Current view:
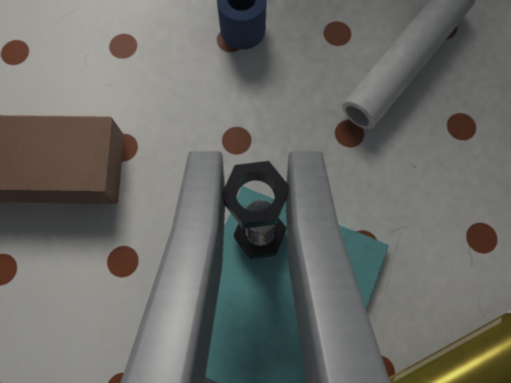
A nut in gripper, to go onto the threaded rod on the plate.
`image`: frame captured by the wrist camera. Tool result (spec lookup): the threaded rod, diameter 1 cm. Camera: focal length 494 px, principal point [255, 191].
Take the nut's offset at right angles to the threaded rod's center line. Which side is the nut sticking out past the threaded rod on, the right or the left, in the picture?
left
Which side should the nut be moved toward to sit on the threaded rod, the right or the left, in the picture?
right
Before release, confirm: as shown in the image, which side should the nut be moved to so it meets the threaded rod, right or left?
Right
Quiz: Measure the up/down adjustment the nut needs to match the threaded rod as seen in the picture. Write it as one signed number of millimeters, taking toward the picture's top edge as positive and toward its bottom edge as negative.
-3.5 mm
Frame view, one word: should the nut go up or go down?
down
